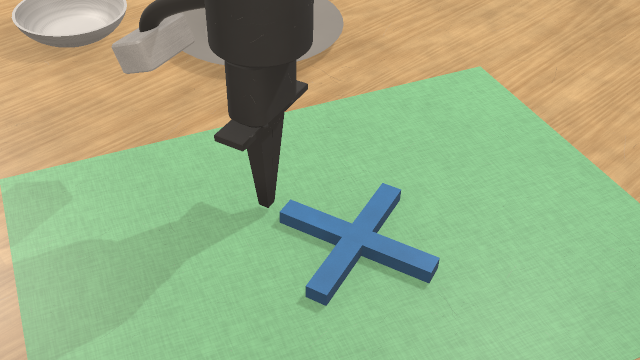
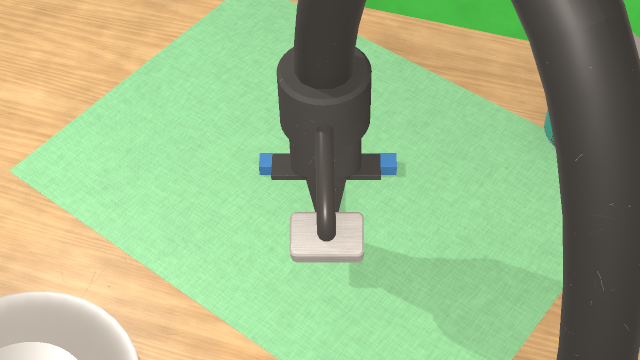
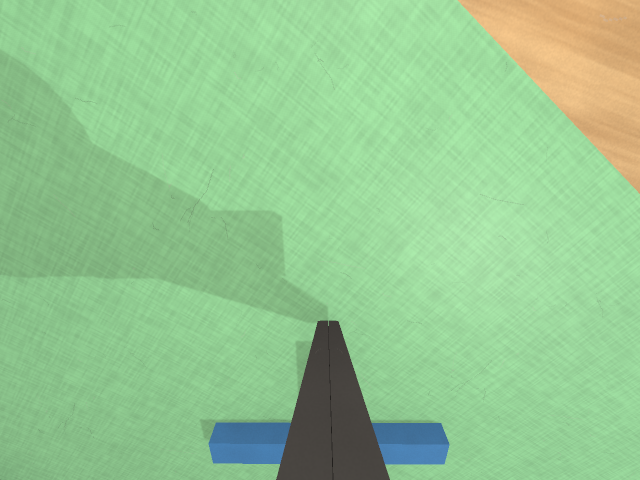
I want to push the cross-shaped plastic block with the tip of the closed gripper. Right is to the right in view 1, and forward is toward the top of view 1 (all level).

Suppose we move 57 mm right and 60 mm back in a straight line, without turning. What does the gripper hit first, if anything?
The cross-shaped plastic block
